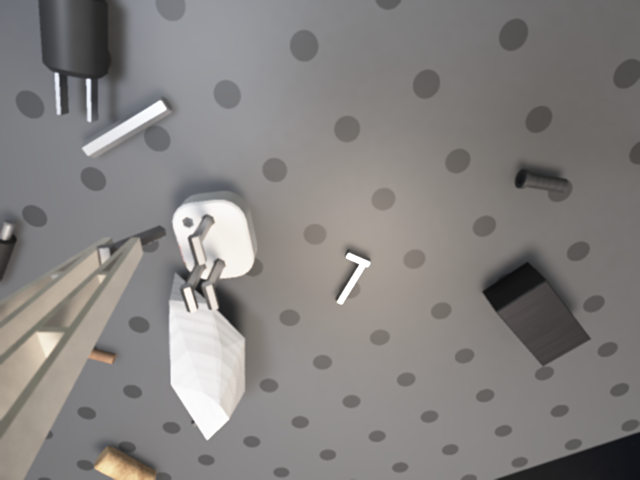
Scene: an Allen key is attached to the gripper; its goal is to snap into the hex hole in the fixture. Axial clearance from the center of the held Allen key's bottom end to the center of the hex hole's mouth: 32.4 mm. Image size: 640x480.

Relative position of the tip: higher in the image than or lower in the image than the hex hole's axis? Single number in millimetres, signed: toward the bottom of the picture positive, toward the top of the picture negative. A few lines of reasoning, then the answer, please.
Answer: Tip at (160, 231), hex hole at (187, 222)
Gap along the axis ≈ 32.4 mm
Pushed straight in, it lands at (184, 203)
Its miss has a component of 19.6 px toward the top of the picture
Scale that way ≈ 1.92 px/mm
Offset = 19.6 / 1.92 = 10.2 mm
So: -10.2

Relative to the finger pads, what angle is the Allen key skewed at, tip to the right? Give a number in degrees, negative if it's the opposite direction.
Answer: 13

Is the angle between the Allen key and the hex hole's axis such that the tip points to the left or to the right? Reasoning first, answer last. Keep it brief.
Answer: Tip at (160, 231)
30 mm back along its center line: (106, 254)
If it were straight, that would be at (129, 269)
The difference has a component of 20.7 px to the left
At about 2.98 px/mm, that's 20.7 / 2.98 = 6.9 mm
Its back end leans asin(6.9 / 30) = 13° that way, so its tip points to the right
So: Right

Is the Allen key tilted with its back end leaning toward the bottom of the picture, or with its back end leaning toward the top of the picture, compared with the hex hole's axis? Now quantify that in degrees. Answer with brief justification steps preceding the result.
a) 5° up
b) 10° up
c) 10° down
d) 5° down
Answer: Tip at (160, 231)
30 mm back along its center line: (106, 254)
If it were straight, that would be at (129, 269)
The difference has a component of 13.6 px toward the top of the picture
At about 2.68 px/mm, that's 13.6 / 2.68 = 5.1 mm
Its back end leans asin(5.1 / 30) = 10° that way, so its tip points toward the bottom of the picture
So: b
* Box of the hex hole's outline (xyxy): [181, 217, 193, 228]
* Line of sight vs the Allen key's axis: 38°
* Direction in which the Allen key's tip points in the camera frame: [0.22, -0.27, 0.94]
